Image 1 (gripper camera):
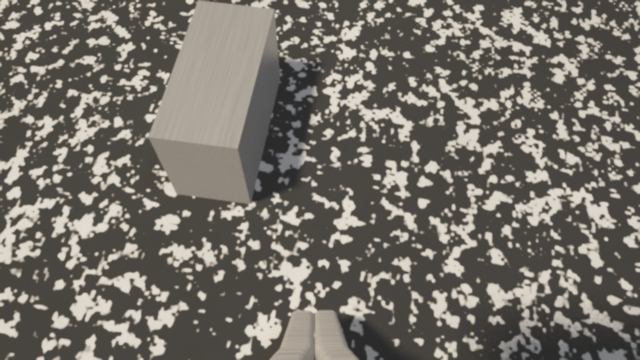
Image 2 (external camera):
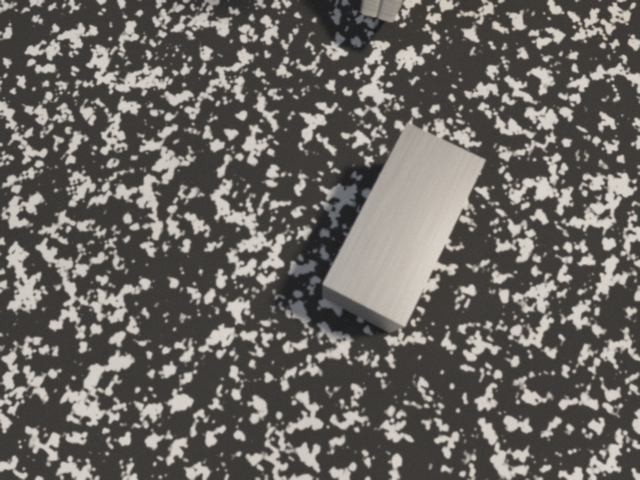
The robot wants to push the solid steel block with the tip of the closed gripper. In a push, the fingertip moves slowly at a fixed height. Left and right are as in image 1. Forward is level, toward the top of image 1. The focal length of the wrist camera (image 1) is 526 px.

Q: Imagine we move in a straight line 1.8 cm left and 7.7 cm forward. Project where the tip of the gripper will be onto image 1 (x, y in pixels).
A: (263, 120)

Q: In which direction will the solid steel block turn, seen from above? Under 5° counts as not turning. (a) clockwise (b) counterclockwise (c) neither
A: c

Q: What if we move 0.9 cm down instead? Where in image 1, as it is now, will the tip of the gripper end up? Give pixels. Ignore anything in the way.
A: (314, 348)
